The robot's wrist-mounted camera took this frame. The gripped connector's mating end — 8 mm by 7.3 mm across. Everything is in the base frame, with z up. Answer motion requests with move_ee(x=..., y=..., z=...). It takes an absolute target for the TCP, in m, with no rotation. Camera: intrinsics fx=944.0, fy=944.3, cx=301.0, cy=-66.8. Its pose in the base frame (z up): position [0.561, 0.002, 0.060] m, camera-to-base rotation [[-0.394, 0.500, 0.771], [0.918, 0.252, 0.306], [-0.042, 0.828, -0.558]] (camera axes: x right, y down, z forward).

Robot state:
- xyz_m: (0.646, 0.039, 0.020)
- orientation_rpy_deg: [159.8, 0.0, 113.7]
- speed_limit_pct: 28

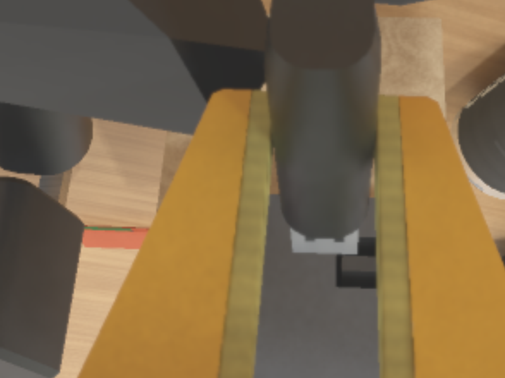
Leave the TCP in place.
move_ee(x=0.646, y=0.039, z=0.020)
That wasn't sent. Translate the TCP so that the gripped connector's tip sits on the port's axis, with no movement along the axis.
move_ee(x=0.644, y=0.044, z=0.018)
